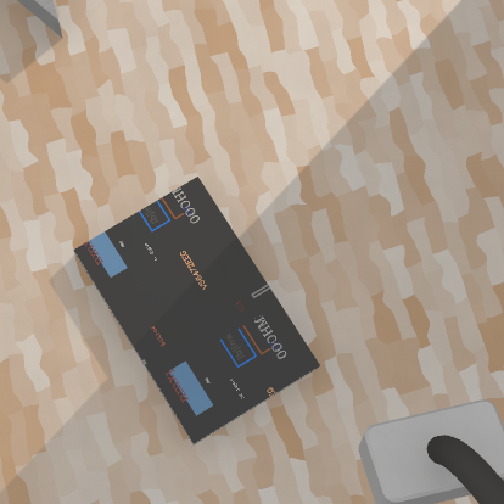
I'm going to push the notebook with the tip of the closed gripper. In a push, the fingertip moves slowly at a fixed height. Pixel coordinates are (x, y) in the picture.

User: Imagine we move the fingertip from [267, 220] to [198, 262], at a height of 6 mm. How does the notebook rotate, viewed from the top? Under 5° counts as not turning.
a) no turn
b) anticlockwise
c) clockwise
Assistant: b
